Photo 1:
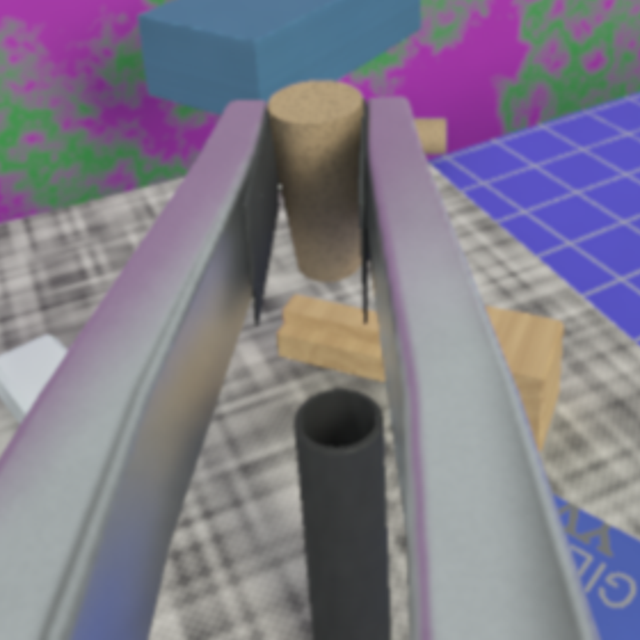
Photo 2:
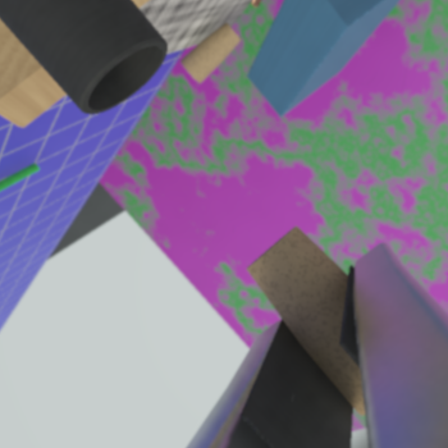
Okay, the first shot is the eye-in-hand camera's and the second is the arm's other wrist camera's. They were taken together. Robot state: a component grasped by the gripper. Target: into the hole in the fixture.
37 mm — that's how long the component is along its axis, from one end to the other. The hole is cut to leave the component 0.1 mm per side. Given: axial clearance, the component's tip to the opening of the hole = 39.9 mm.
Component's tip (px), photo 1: (329, 262)
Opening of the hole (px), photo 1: (338, 418)
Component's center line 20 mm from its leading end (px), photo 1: (321, 177)
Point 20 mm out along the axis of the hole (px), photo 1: (333, 345)
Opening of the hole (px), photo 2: (126, 79)
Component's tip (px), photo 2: (271, 247)
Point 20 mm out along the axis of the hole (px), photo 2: (201, 166)
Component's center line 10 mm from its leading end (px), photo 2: (304, 285)
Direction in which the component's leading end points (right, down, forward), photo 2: [-0.65, -0.75, -0.13]
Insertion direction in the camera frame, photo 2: [-0.64, -0.75, -0.16]
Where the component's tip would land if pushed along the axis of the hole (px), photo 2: (128, 79)
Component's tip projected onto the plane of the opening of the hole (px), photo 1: (339, 415)
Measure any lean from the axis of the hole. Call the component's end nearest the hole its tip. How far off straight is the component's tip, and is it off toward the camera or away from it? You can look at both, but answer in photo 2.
2°, away from the camera
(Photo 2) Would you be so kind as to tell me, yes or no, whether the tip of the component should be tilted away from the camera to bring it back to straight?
No
